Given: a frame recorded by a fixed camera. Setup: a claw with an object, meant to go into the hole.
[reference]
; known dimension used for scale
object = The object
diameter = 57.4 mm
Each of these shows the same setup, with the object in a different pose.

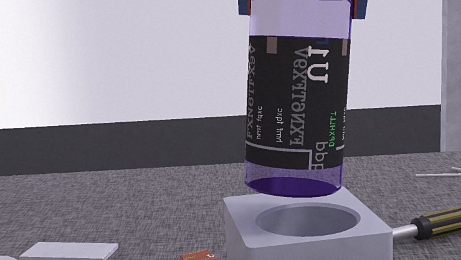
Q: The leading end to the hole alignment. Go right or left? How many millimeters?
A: 8.3 mm right
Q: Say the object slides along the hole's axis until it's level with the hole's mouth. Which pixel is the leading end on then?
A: (293, 218)

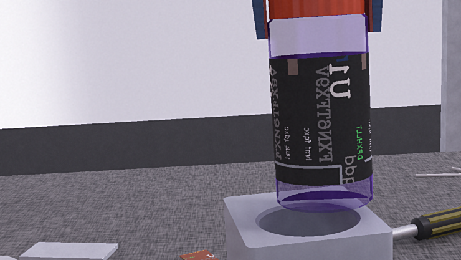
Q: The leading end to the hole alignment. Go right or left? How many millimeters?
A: 10.4 mm left
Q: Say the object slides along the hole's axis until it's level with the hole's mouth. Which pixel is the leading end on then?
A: (325, 214)
